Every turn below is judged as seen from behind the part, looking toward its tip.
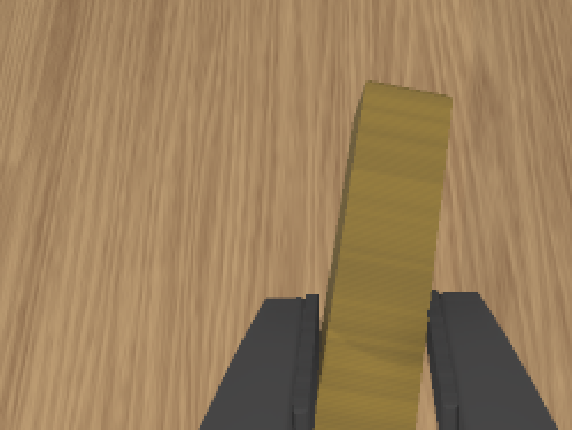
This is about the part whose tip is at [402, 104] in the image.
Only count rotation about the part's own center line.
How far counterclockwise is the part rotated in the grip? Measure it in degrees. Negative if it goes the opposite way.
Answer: -9
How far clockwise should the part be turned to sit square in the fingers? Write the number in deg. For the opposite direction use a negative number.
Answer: -9
